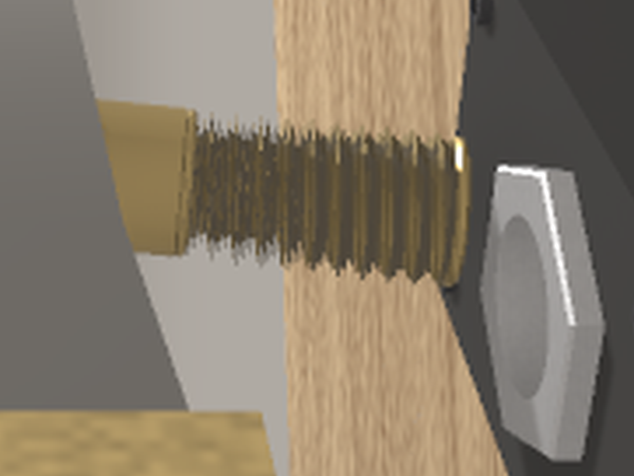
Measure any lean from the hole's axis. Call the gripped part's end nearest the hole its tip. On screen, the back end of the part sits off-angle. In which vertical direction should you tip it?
Down
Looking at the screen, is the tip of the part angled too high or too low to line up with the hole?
Too low
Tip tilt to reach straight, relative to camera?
5.9° away from the camera.
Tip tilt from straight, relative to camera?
5.9° toward the camera.
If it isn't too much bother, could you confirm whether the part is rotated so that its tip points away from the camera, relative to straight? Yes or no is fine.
No
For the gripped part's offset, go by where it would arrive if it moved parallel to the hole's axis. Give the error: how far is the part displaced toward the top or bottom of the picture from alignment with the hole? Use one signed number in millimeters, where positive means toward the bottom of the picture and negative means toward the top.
-9.0 mm
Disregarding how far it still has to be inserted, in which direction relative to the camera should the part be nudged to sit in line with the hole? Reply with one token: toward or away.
toward
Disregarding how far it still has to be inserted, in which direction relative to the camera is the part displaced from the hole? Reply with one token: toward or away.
away
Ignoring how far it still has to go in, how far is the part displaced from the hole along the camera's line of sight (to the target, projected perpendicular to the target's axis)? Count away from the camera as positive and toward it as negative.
+16.1 mm
